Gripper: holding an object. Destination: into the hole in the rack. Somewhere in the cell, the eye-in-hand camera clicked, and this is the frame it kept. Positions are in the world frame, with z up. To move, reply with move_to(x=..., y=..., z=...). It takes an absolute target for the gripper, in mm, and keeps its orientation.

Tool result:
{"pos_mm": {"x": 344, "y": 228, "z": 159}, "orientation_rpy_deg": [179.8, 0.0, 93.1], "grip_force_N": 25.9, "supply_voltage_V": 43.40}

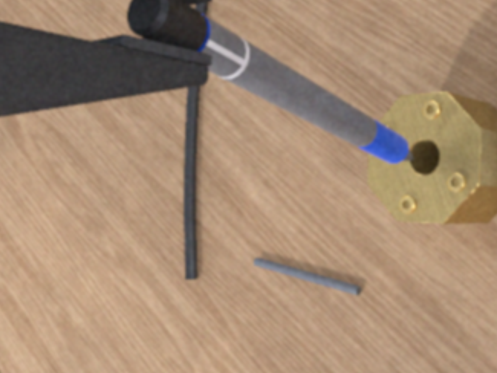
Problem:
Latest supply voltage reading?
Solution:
43.40 V

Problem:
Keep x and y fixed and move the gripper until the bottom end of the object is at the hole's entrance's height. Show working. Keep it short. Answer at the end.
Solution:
Now at {"x": 344, "y": 228, "z": 159}
Move by {"x": 0, "y": 0, "z": -8}
x: 344 + 0 = 344
y: 228 + 0 = 228
z: 159 - 8 = 151
Answer: move_to(x=344, y=228, z=151)
